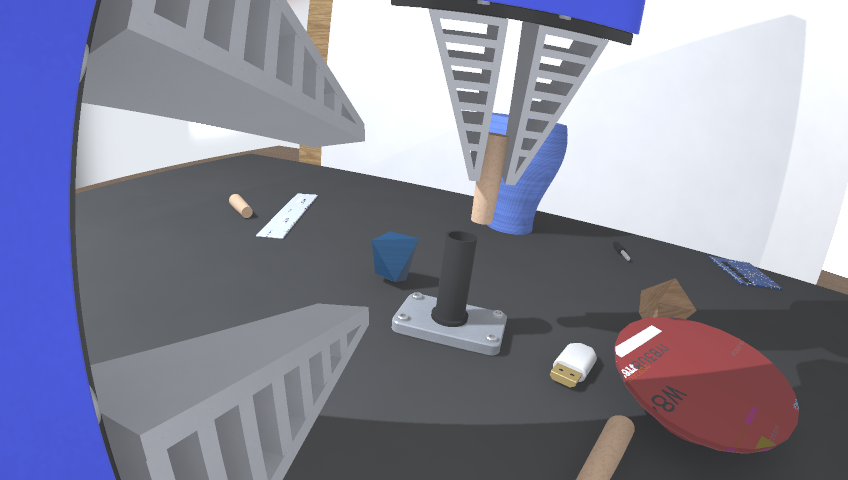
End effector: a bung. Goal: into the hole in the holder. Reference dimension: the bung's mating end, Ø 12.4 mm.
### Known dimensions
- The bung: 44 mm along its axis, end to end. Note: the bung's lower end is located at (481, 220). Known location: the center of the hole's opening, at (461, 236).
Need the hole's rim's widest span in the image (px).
26 px

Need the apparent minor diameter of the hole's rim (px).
9 px

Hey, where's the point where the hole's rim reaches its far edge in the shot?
(462, 231)

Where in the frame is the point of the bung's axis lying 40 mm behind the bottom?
(494, 143)

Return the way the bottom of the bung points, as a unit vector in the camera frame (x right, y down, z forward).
[-0.12, 0.92, 0.37]

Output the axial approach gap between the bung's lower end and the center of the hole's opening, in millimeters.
7.9 mm

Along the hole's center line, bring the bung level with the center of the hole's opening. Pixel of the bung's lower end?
(479, 235)

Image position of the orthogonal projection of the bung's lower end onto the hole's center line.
(463, 221)

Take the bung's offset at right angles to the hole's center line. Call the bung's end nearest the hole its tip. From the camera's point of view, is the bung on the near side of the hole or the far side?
The far side.

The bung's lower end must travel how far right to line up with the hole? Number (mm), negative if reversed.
-8.9

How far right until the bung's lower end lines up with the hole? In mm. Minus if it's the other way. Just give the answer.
-8.9

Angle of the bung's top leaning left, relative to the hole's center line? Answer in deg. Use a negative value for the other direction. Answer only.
-1

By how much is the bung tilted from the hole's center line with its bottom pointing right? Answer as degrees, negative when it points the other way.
-1
